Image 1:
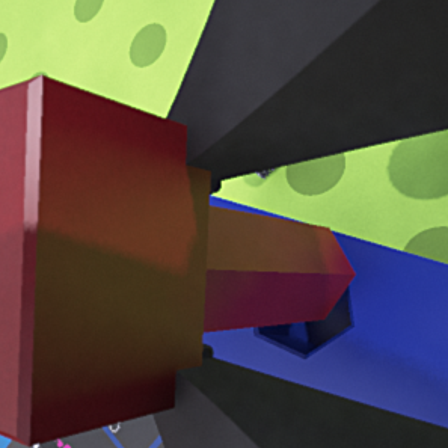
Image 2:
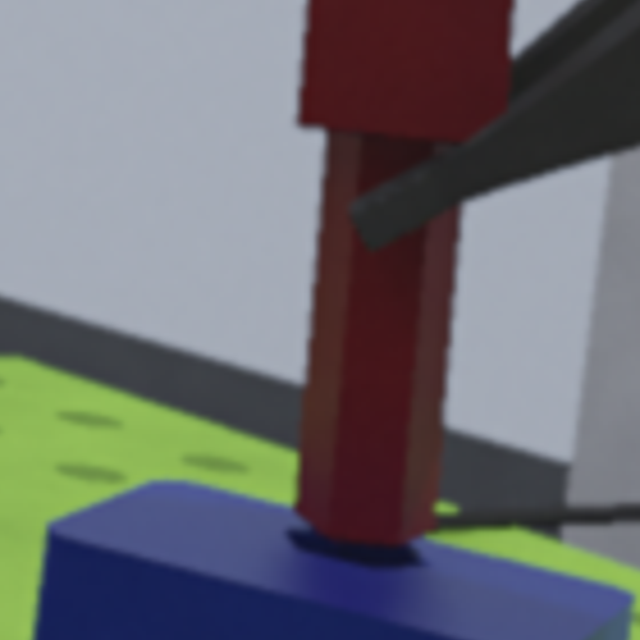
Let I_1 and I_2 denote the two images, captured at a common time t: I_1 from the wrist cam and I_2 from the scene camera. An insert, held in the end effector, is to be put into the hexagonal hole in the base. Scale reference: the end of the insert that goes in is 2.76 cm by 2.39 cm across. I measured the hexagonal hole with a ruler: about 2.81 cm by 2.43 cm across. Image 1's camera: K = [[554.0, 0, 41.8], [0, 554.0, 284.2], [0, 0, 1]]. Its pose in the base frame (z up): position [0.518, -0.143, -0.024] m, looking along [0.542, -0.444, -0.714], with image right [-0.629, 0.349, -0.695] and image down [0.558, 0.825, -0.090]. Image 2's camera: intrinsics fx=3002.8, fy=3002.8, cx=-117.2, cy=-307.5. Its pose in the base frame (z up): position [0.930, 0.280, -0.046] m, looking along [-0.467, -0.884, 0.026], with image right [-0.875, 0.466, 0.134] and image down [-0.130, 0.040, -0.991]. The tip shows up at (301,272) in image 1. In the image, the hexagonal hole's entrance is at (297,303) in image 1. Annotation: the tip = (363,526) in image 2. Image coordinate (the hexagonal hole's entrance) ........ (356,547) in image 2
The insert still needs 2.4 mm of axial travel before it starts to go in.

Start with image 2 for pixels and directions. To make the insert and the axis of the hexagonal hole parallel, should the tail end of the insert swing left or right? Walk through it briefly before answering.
Tip at (363,526)
50 mm back along its center line: (385,274)
If it were straight, that would be at (396,271)
The difference has a component of 11.1 px left
At about 5.23 px/mm, that's 11.1 / 5.23 = 2.1 mm
Its tail end leans asin(2.1 / 50) = 2° that way, so its tip points right
Answer: Right
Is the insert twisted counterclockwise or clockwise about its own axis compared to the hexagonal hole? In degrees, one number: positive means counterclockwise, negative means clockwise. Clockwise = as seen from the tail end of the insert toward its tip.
18
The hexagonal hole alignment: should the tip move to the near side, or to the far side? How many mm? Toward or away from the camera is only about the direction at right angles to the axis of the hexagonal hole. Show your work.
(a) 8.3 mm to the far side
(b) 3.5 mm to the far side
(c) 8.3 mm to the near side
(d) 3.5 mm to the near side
Image 2: tip at (363,526), hexagonal hole at (356,547)
Image 1: tip at (301,272), hexagonal hole at (297,303)
Let g be the gap along the axis, d the offset away from image 2's camera, and s the offset to the right in image 2
s ≈ 0.8 mm
In image 2 it looks 4.2 mm out along the axis: 0.97 g + 0.22 d = 4.2
In image 1 it looks -8.4 mm across the axis (down is positive): -1.0 d - 0.08 s = -8.4
Solving: g = 2.4 mm, d = 8.3 mm
Answer: c
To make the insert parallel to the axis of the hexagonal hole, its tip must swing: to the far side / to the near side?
Near side
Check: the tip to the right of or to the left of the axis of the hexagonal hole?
Right
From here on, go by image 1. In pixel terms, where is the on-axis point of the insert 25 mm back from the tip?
(258,271)
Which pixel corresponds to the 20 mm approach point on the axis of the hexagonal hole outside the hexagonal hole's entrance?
(268,298)
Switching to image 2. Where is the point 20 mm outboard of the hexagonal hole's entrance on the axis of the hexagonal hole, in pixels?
(369,444)
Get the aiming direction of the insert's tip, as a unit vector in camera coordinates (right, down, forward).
[-0.07, 1.00, 0.06]
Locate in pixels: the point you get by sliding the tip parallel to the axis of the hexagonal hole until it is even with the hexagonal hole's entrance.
(361,538)
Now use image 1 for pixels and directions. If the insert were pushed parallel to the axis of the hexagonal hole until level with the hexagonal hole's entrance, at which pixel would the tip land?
(304,273)
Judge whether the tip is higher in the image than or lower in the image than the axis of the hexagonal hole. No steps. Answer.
Higher
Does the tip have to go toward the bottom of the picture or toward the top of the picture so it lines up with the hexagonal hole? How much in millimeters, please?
Down, 8.4 mm
